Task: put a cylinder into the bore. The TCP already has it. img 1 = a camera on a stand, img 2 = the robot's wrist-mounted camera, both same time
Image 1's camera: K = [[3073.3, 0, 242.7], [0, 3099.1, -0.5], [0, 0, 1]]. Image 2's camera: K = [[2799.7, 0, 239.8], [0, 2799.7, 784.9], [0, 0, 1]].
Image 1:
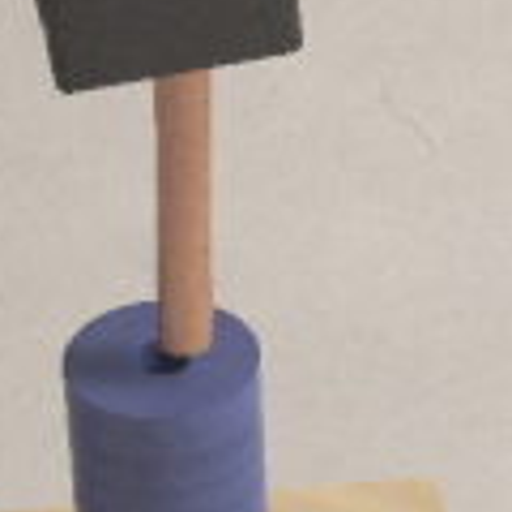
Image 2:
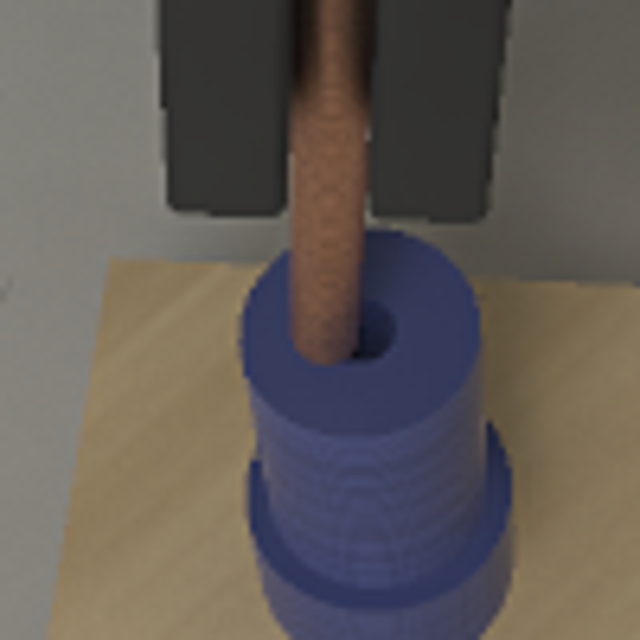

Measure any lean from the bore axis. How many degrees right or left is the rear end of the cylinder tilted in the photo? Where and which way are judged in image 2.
4° right.
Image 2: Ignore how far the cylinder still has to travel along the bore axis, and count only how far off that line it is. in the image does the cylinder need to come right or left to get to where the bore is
right
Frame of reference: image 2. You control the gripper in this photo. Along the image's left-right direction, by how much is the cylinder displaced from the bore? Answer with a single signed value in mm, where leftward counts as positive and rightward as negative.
+2.4 mm
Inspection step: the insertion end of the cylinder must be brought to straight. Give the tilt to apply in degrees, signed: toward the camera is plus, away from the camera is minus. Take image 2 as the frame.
4°
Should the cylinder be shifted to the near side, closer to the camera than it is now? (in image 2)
No
